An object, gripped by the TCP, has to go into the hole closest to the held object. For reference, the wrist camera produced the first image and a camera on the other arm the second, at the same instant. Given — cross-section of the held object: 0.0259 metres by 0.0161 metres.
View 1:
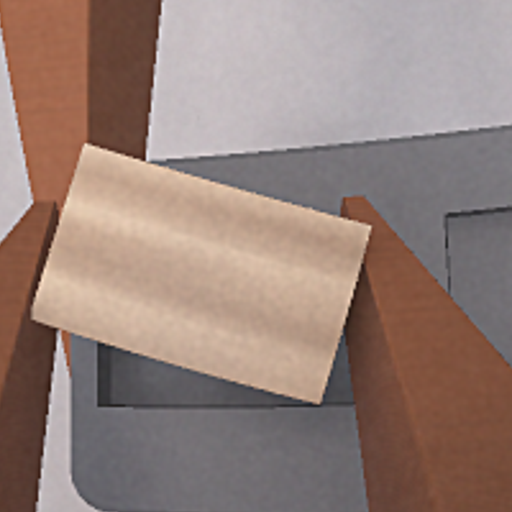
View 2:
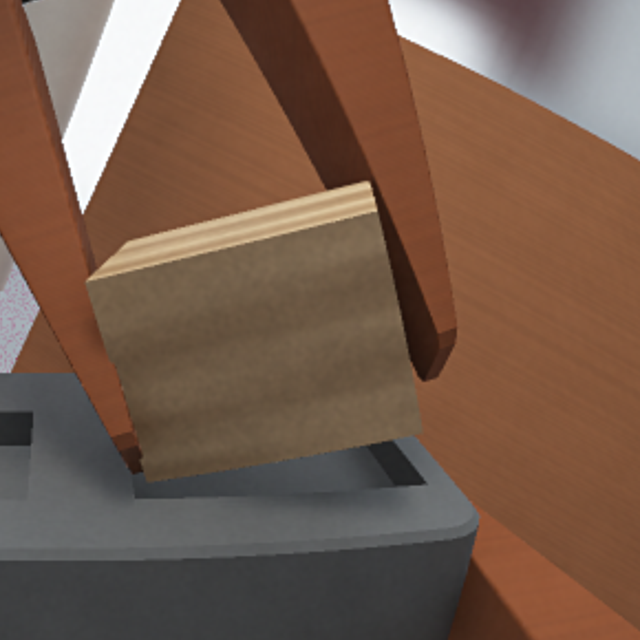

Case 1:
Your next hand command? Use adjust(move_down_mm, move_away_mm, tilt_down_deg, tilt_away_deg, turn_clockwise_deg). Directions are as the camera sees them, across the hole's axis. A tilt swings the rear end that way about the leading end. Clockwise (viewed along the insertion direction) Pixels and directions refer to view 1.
adjust(4.8, -1.5, -2, 18, -18)
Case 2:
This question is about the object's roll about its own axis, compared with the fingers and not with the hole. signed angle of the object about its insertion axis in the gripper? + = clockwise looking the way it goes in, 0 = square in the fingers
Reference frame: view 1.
+17°
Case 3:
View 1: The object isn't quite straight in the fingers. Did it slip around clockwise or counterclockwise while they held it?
It slipped around clockwise, 17 degrees.
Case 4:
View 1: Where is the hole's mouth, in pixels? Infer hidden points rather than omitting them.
[221, 319]
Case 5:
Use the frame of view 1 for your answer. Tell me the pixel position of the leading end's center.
[200, 272]
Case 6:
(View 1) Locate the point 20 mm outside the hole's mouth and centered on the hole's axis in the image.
[158, 315]
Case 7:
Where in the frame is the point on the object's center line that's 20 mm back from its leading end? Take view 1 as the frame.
[201, 275]
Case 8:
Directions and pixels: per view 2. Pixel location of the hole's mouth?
[265, 447]
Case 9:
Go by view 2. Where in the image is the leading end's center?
[287, 423]
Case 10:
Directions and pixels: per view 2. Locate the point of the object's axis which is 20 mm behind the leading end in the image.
[237, 229]
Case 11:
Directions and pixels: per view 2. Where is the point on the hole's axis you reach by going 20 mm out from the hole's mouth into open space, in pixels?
[281, 264]
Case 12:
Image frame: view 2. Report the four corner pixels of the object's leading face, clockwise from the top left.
[179, 413], [410, 366], [423, 433], [146, 482]
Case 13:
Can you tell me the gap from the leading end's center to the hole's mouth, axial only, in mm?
5.2 mm
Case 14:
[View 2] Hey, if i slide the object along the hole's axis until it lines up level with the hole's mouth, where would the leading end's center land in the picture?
[282, 469]
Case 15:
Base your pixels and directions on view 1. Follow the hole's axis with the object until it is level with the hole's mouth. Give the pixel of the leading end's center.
[215, 275]
